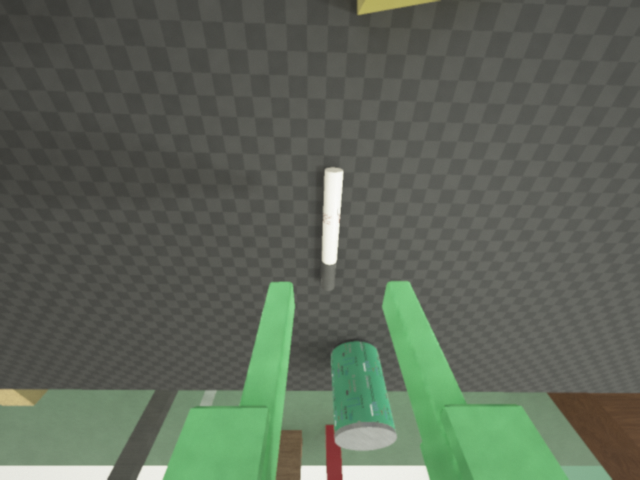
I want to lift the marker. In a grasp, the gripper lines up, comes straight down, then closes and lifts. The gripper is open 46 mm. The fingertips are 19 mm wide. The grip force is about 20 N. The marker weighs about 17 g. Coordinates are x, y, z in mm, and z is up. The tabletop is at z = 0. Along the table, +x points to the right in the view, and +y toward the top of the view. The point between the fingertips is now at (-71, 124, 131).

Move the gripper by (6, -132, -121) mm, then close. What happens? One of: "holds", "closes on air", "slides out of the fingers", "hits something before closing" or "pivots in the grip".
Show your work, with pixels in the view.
Open fingertips: (313, 299) and (350, 298)
Their height above the table: 10 mm
Way in: clear.
Between the pads: nothing. They close 11 mm to the side of it.
Answer: closes on air

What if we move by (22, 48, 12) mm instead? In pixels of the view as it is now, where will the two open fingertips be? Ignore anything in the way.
(344, 221) and (474, 221)

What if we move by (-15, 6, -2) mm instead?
(263, 283) and (355, 283)

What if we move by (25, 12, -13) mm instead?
(341, 260) and (428, 259)

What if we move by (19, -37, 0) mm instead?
(329, 339) and (406, 338)
